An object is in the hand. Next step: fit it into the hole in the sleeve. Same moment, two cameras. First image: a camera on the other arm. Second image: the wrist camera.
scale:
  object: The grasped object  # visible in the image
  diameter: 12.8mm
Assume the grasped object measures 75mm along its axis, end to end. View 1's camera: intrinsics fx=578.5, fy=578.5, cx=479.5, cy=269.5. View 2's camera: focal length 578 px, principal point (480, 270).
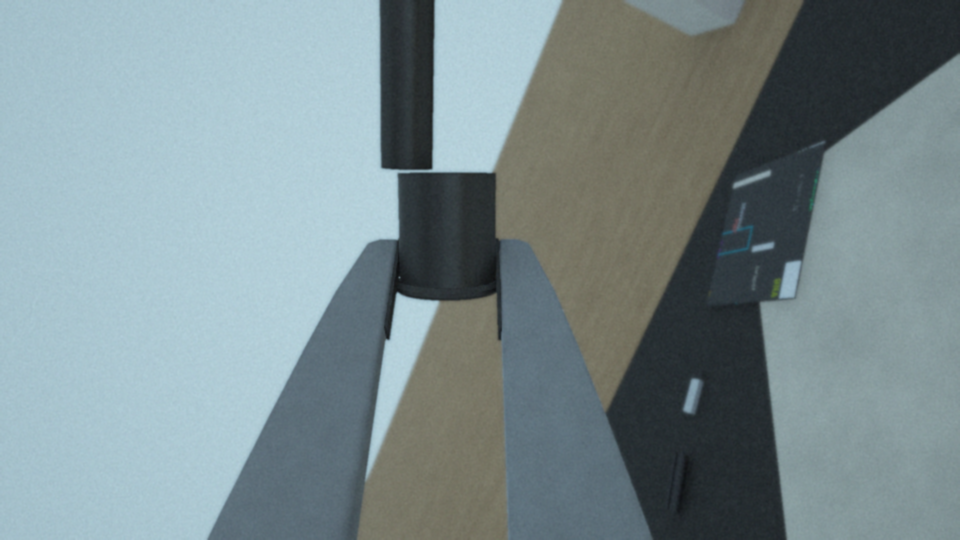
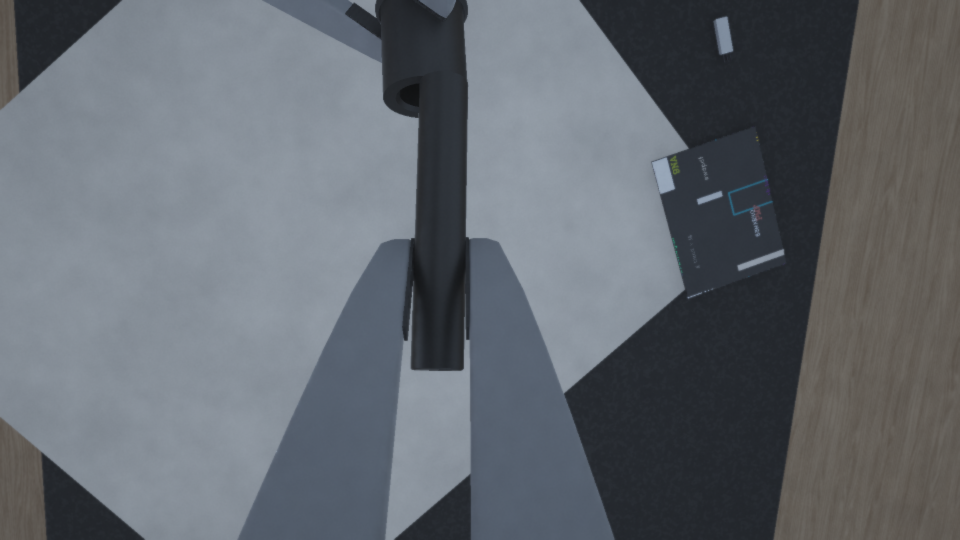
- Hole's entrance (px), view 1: (446, 172)
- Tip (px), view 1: (406, 168)
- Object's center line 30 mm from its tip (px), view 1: (407, 38)
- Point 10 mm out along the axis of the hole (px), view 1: (446, 129)
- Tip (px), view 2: (444, 83)
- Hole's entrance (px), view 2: (425, 98)
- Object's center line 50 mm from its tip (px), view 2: (439, 269)
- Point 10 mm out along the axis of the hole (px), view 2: (427, 131)
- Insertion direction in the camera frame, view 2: [-0.06, -0.98, 0.21]
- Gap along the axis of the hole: 0.9 mm
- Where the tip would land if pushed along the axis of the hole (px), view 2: (443, 80)
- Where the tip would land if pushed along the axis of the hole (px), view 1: (406, 172)
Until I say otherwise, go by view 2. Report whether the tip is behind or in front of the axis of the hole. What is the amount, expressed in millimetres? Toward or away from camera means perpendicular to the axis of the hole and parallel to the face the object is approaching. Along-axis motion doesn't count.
In front, 9.1 mm
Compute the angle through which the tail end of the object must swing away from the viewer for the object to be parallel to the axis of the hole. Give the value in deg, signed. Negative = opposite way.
-1
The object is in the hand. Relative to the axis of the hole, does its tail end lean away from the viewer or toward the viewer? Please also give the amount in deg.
Away, 1°
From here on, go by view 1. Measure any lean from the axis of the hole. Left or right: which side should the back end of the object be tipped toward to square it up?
Left
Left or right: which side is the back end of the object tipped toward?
Right
